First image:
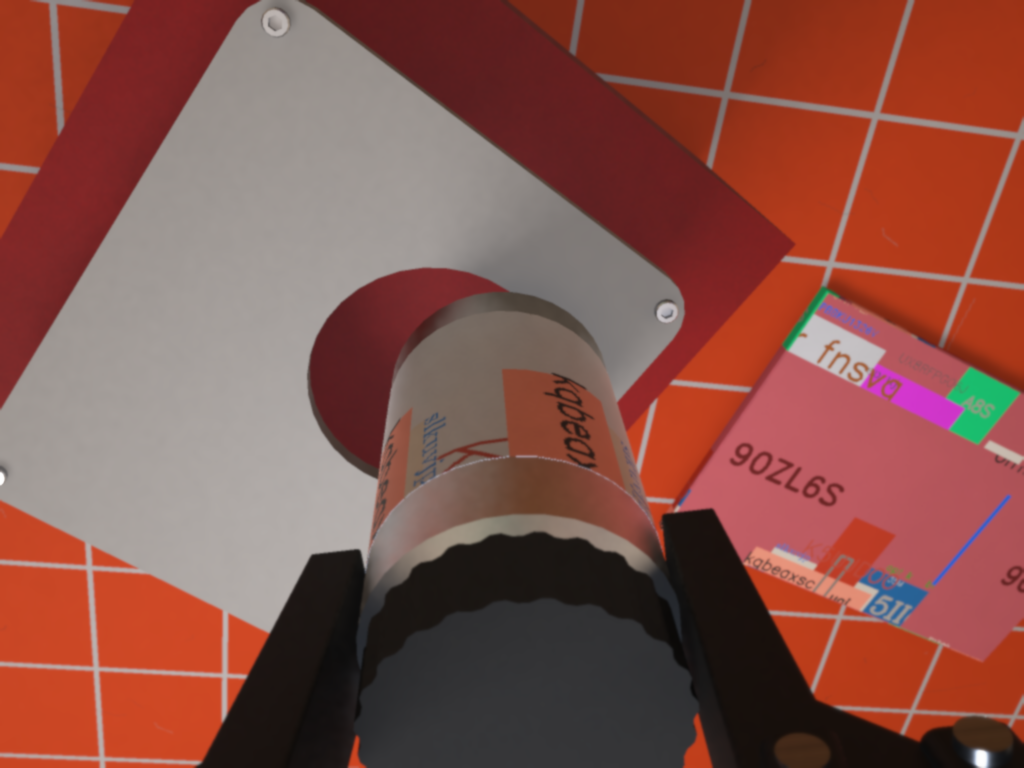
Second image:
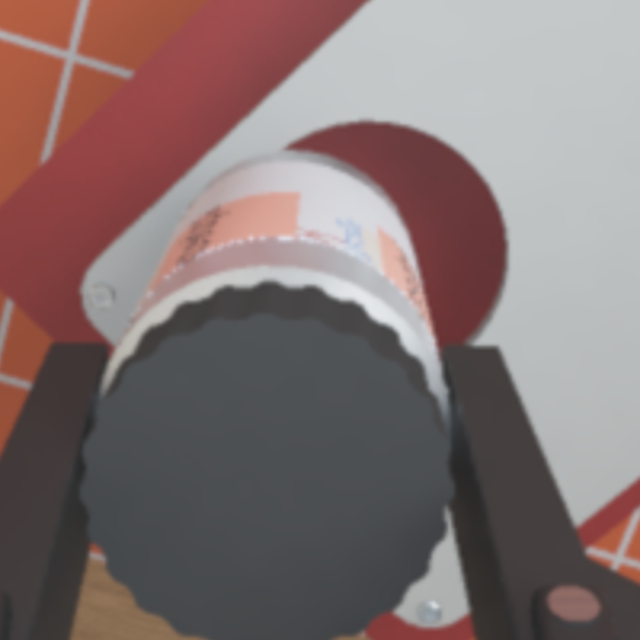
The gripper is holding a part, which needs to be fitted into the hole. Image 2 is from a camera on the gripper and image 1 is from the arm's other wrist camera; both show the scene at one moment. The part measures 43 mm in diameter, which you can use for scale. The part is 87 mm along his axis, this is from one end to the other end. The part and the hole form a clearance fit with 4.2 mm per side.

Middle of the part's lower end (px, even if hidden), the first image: [500, 387]
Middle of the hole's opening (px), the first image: [433, 385]
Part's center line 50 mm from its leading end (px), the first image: [512, 539]
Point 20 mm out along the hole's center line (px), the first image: [433, 433]
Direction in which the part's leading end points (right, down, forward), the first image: [-0.05, -0.46, 0.88]
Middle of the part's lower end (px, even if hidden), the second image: [292, 266]
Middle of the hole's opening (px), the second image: [368, 258]
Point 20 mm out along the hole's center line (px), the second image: [368, 293]
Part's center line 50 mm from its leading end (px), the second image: [281, 367]
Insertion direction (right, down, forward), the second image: [0.02, -0.28, 0.96]
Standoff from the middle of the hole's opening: 6 mm
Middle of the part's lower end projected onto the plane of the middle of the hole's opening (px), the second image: [294, 257]
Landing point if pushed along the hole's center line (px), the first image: [498, 374]

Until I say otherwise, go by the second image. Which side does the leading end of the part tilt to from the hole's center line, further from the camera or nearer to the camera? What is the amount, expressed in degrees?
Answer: Further, 1.3°

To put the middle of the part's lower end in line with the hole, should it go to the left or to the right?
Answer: Right

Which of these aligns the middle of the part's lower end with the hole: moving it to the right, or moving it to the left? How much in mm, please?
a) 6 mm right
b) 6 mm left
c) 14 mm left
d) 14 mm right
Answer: d

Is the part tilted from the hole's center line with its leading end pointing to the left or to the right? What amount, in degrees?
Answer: Left, 1.6°

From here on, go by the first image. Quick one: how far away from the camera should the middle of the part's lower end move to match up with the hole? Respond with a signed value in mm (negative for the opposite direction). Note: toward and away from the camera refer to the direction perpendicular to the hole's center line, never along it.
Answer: +1

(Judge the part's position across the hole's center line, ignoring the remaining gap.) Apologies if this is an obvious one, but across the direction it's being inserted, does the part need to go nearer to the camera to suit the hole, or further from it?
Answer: further
